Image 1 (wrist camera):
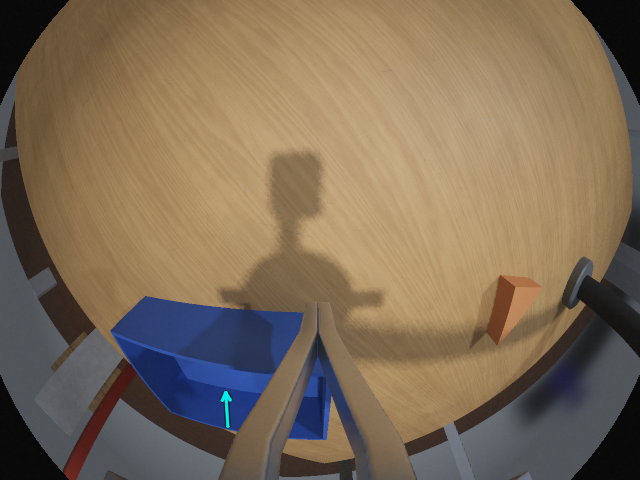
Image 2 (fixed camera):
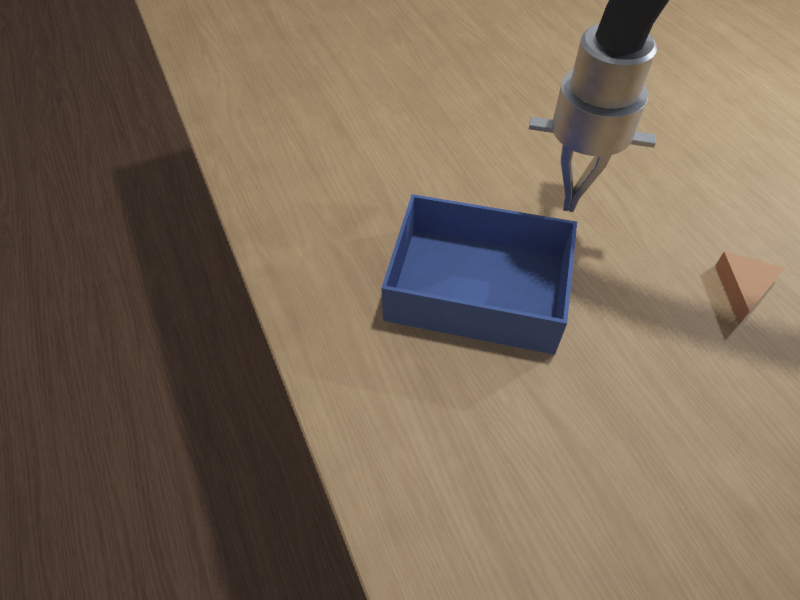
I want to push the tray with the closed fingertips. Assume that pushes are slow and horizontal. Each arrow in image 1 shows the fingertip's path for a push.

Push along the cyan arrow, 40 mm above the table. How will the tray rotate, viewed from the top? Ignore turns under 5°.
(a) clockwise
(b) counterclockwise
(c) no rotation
c
